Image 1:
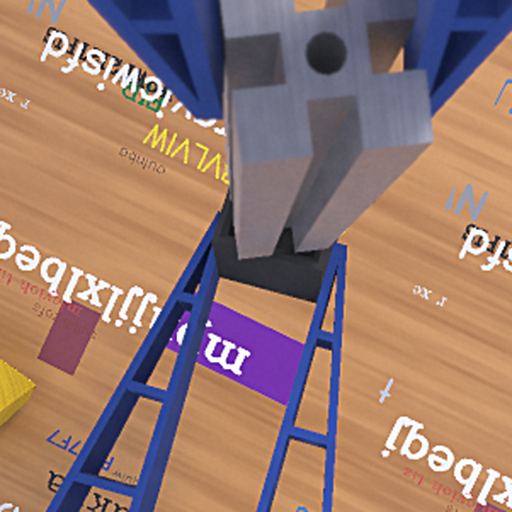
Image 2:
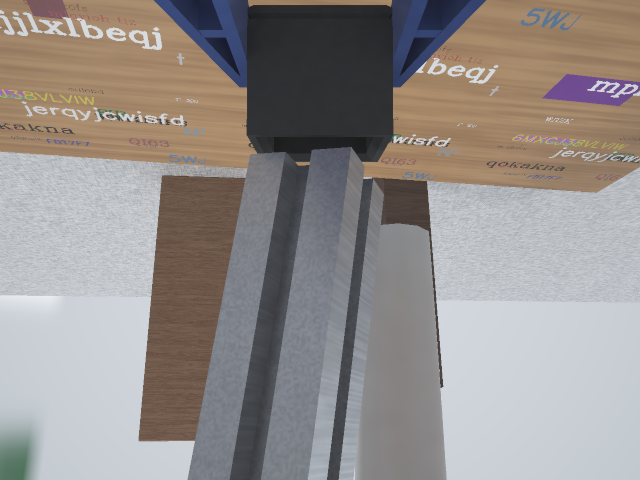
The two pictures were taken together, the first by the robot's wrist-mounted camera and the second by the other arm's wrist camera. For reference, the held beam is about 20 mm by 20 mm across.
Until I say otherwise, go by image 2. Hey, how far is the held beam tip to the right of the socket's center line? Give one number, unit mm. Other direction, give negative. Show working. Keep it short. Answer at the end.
Tip at (319, 175), socket at (320, 150)
Gap along the axis ≈ 5.7 mm
Pushed straight in, it lands at (319, 146)
Its miss has a component of 0.0 px left
Scale that way ≈ 5.05 px/mm
Offset = 0.0 / 5.05 = 0.0 mm
Answer: 0.0

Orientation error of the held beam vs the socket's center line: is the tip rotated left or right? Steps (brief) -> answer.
Tip at (319, 175)
50 mm back along its center line: (279, 448)
If it were straight, that would be at (319, 436)
The difference has a component of 37.6 px left
At about 5.61 px/mm, that's 37.6 / 5.61 = 6.7 mm
Its rear end leans asin(6.7 / 50) = 8° that way, so its tip points right
Answer: Right

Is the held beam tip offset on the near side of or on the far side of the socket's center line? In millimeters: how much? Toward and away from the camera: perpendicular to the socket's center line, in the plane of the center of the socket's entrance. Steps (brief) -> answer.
Image 2: tip at (319, 175), socket at (320, 150)
Image 1: tip at (277, 208), socket at (282, 204)
Let g be the gap along the axis, d the offset away from image 2's camera, and s the offset to the right in image 2
s ≈ 0.0 mm
In image 2 it looks 4.8 mm out along the axis: 0.98 g + 0.2 d = 4.8
In image 1 it looks -0.9 mm out along the axis: 0.42 g + 0.87 d + 0.26 s = -0.9
Solving: g = 5.7 mm, d = -3.8 mm
Answer: Near side, 3.8 mm

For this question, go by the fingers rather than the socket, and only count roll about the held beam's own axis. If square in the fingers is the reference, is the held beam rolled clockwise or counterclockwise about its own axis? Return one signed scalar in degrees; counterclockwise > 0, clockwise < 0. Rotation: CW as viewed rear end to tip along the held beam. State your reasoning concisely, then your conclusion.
Across its tip, its midline runs from (274, 177) to (369, 172)
Square in the fingers, that would run from (272, 174) to (370, 175)
So it's rolled about 7° counterclockwise
Answer: +7

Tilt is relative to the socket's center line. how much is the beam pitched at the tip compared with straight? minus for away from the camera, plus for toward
-15°

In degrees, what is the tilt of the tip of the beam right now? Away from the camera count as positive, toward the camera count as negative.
+15°

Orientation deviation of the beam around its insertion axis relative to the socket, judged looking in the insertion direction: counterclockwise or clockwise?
counterclockwise

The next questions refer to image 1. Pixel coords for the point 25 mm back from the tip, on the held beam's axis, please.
(283, 190)

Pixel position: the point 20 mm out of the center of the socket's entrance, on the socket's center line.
(281, 162)

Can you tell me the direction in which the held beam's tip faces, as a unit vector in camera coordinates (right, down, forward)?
[-0.06, -0.07, 1.00]

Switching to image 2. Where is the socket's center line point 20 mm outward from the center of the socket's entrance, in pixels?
(320, 249)

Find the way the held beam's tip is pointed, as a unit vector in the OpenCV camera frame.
[0.13, -0.94, 0.30]

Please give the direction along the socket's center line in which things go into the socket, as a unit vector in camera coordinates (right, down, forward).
[0.00, -1.00, 0.04]

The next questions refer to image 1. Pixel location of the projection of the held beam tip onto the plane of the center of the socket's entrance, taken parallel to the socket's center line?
(277, 219)

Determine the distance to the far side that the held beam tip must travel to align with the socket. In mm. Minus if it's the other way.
+3.7

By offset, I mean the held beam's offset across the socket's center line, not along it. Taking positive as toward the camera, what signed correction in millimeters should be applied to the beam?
-3.7 mm
